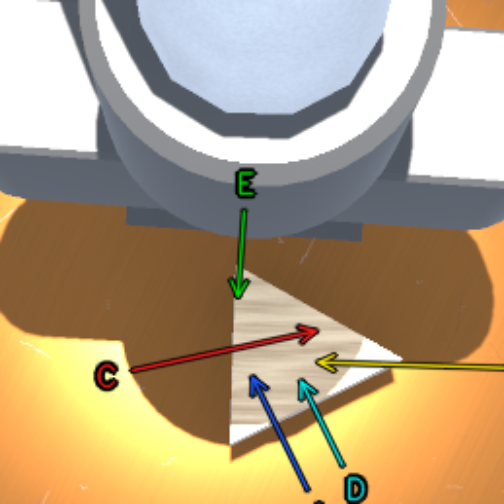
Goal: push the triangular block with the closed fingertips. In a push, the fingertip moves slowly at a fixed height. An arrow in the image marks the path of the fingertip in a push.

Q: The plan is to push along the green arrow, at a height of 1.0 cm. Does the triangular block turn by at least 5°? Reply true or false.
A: true
